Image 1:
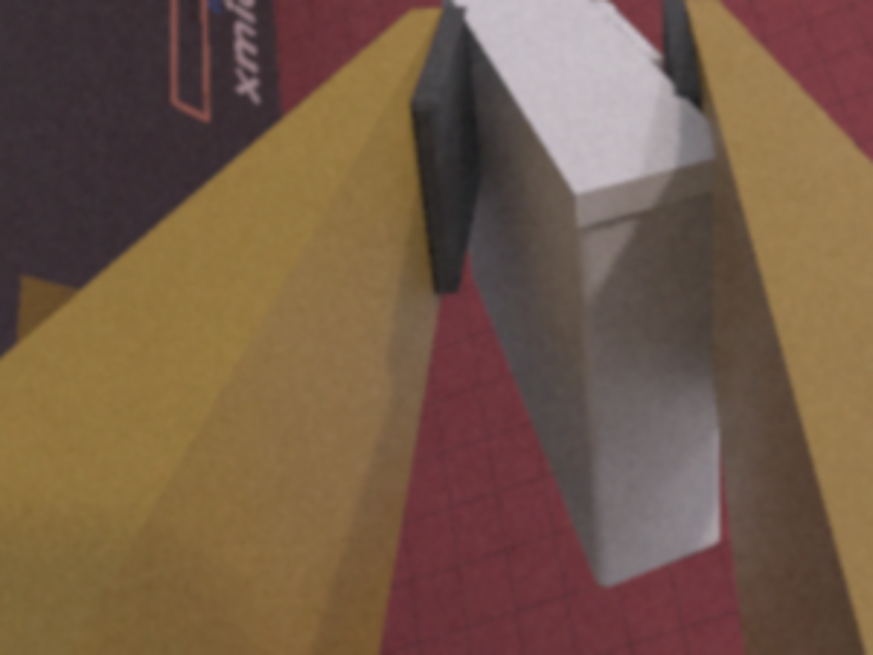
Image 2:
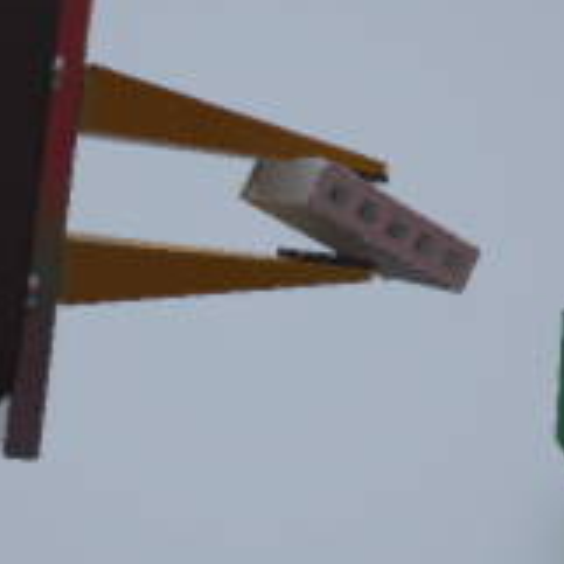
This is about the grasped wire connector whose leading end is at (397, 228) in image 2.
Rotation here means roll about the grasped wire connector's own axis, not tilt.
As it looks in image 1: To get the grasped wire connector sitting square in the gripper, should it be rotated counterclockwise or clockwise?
Clockwise

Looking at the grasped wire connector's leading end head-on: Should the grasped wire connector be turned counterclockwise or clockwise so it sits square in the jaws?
Counterclockwise

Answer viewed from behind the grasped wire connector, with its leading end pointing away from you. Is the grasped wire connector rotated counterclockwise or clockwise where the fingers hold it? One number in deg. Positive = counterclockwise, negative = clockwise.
21

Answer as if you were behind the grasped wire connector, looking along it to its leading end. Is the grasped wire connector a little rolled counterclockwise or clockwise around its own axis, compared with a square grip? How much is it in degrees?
21° counterclockwise
